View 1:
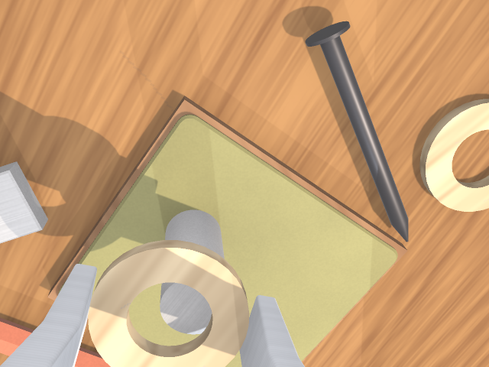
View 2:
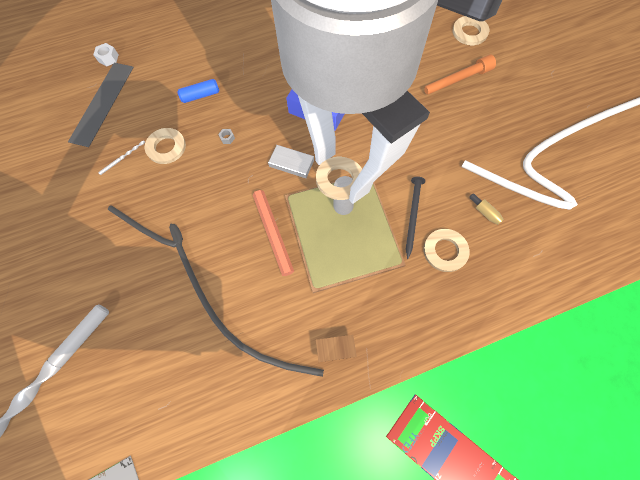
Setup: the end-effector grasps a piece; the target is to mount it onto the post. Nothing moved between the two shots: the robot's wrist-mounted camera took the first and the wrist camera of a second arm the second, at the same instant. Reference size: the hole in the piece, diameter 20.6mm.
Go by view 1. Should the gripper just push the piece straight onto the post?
Not yet. Swing the piece's rear end 6 degrees away from the viewer, pivoting on its leading end. Move the piece 6 mm to the right. Then guide it straight on.
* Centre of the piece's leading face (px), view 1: [170, 310]
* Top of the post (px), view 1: [195, 306]
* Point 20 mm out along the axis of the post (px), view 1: [196, 363]
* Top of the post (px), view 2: [345, 186]
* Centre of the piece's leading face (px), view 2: [339, 179]
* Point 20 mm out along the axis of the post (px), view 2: [346, 173]
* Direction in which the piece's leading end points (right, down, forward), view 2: [-0.04, 0.42, 0.91]
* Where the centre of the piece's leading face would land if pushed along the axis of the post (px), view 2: [339, 181]
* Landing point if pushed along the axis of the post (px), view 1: [171, 304]
